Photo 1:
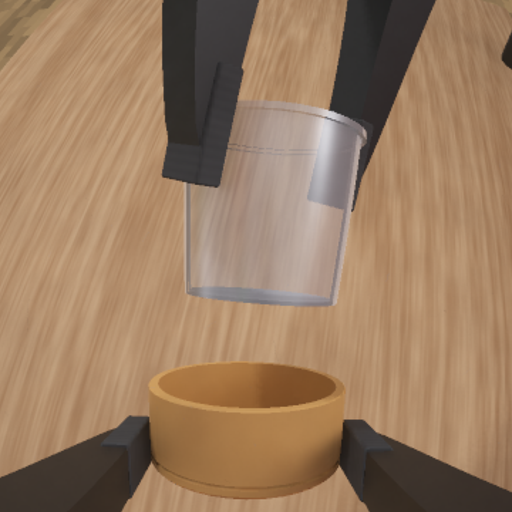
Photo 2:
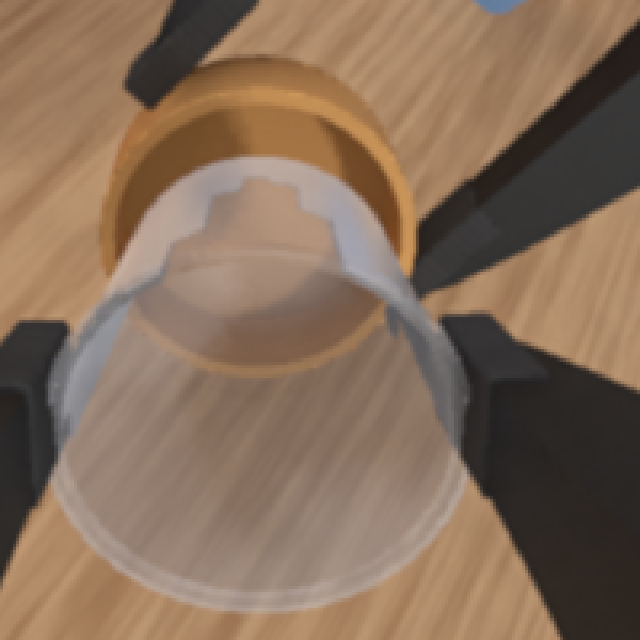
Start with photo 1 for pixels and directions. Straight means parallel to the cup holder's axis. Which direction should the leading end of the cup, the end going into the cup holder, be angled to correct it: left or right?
right
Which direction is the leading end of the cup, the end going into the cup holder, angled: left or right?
left
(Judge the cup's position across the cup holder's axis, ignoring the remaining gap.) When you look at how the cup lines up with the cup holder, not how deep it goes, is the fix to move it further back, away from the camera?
Yes
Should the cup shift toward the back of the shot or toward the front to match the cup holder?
Toward the back
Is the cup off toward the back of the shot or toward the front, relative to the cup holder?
Toward the front
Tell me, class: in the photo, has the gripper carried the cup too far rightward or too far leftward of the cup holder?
It has carried it too far rightward.
